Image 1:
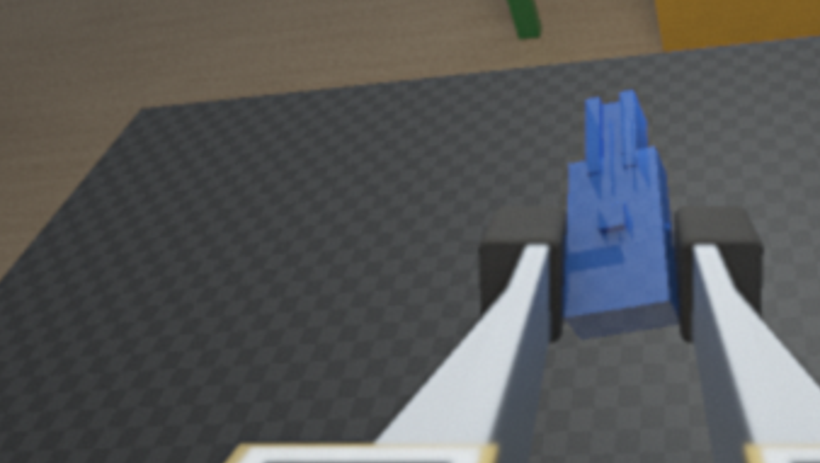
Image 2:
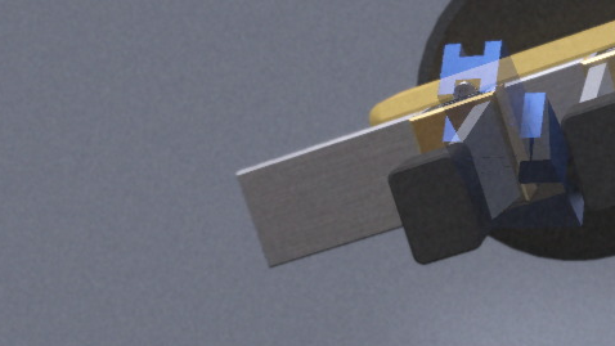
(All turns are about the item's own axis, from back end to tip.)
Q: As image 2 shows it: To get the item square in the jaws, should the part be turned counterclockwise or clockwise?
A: Counterclockwise
